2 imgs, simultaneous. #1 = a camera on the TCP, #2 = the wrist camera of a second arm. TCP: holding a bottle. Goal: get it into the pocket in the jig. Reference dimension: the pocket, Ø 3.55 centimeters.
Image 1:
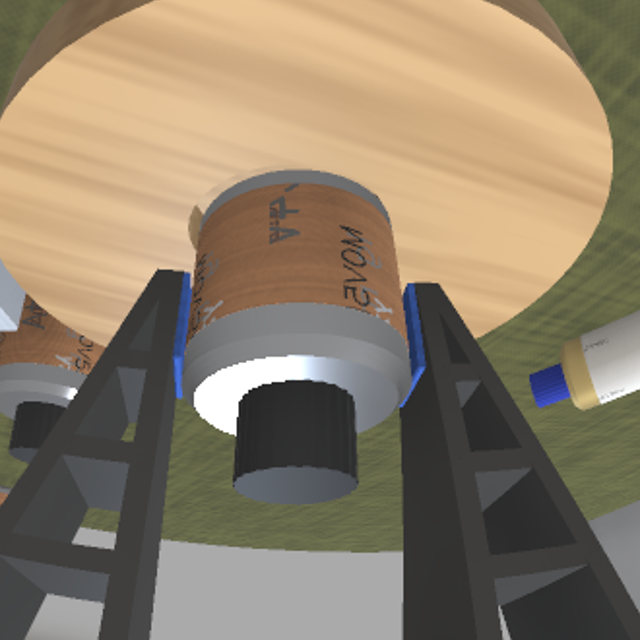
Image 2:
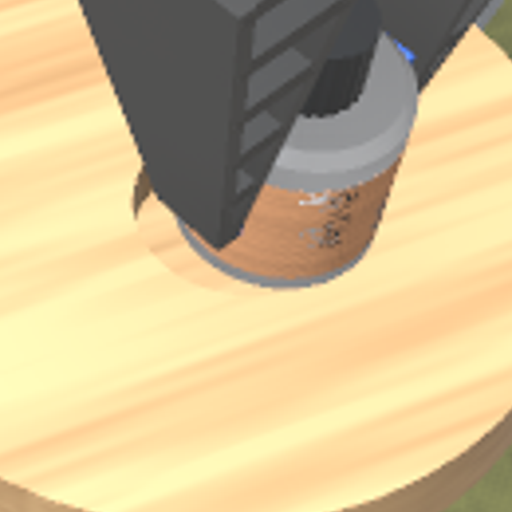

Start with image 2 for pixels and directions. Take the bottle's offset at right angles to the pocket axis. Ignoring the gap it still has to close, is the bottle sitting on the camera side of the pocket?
Yes

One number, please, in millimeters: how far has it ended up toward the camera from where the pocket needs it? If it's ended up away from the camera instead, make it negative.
+4.2 mm
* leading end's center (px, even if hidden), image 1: (295, 230)
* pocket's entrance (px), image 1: (287, 231)
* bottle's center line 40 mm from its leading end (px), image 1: (295, 456)
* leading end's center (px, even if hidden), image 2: (273, 211)
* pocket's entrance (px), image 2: (244, 203)
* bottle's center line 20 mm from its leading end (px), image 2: (294, 129)
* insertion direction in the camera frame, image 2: [0.03, 0.60, 0.80]
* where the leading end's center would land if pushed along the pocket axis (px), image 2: (271, 227)
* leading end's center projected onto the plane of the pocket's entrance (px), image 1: (294, 210)

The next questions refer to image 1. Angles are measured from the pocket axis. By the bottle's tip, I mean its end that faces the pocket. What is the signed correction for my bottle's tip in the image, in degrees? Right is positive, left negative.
-2°

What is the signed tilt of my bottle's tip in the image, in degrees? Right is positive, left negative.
2°
